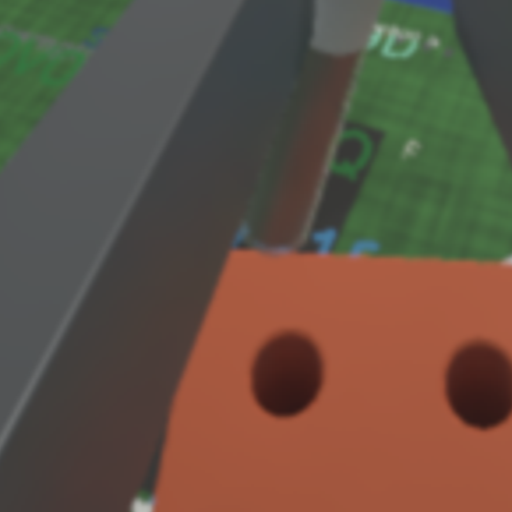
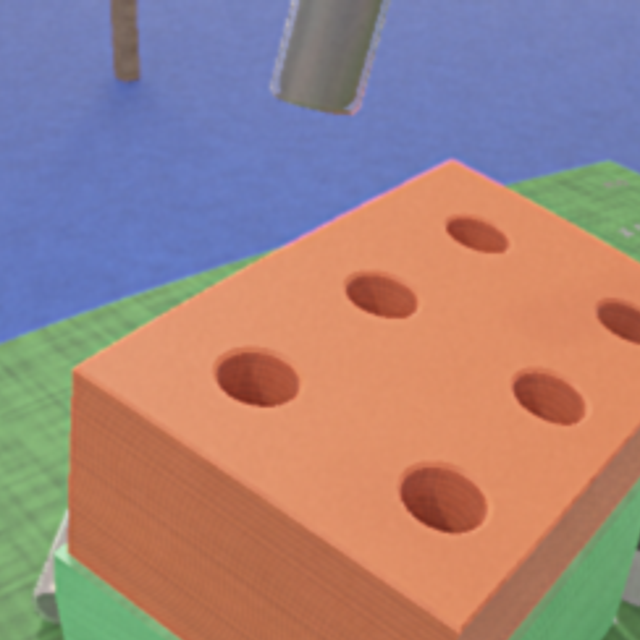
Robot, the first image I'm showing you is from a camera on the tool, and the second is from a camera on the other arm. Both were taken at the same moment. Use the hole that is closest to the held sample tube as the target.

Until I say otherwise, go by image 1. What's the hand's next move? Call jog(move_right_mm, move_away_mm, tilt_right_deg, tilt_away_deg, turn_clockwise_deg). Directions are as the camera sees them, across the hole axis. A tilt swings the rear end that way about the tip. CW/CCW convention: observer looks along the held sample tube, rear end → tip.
jog(-1.1, -0.8, -16, -2, 0)
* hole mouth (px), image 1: (286, 373)
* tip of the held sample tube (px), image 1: (272, 223)
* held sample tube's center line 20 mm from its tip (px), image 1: (298, 135)
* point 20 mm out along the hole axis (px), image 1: (277, 312)
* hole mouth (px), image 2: (259, 375)
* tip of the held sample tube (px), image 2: (313, 104)
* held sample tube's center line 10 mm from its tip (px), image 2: (333, 27)
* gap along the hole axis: 43.8 mm
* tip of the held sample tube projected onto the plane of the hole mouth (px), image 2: (256, 369)
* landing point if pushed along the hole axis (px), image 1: (292, 365)
